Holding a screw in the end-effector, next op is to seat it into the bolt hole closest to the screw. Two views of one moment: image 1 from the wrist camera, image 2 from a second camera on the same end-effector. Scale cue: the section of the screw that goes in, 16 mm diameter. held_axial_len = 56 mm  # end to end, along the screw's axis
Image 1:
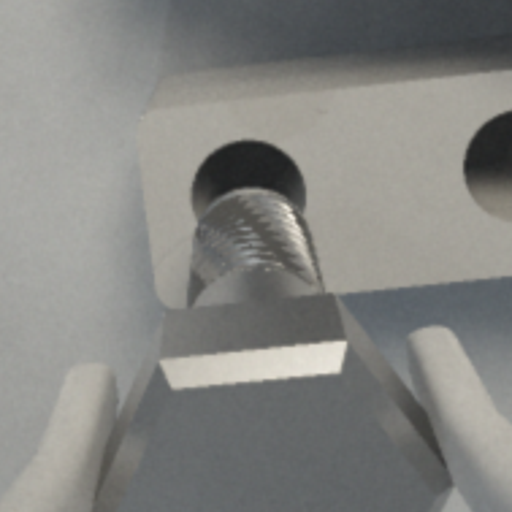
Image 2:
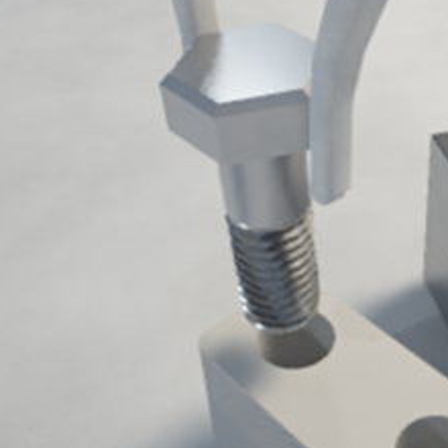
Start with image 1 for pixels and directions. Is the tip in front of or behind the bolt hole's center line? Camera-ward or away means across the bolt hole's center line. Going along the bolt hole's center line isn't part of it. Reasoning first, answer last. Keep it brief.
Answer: Image 1: tip at (252, 243), bolt hole at (248, 196)
Image 2: tip at (281, 303), bolt hole at (295, 337)
Let g be the gap along the axis, d the offset away from image 1's camera, and s the offset to the right in image 1
s ≈ 0.1 mm
In image 1 it looks 6.1 mm out along the axis: 0.27 g + 0.96 d = 6.1
In image 2 it looks 6.7 mm out along the axis: 0.67 g - 0.43 d - 0.61 s = 6.7
Solving: g = 12.0 mm, d = 3.0 mm
=> Behind

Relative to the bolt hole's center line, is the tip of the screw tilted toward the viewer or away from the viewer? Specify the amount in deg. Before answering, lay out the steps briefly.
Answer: If it were straight, the screw would be seen about 18° from end-on
It's seen about 21° from end-on
Its tail end leans 21 - 18 = 3° away from the viewer, so its tip points toward the viewer
=> 3° toward
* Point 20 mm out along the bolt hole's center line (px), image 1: (251, 241)
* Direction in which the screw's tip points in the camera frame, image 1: [0.02, -0.15, 0.99]
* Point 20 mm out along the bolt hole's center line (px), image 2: (291, 267)
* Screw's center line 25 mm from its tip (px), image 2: (269, 208)
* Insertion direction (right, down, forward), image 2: [0.00, 0.83, 0.55]
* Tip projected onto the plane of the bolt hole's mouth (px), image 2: (285, 345)
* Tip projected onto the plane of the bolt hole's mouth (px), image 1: (250, 216)

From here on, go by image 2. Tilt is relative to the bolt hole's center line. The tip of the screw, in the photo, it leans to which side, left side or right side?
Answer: right

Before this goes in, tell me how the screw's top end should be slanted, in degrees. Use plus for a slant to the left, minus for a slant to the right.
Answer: -2°

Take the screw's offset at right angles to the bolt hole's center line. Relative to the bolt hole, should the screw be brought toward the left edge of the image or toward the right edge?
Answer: It should be brought toward the right edge.

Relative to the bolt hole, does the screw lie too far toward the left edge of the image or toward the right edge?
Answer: It lies too far toward the left edge.
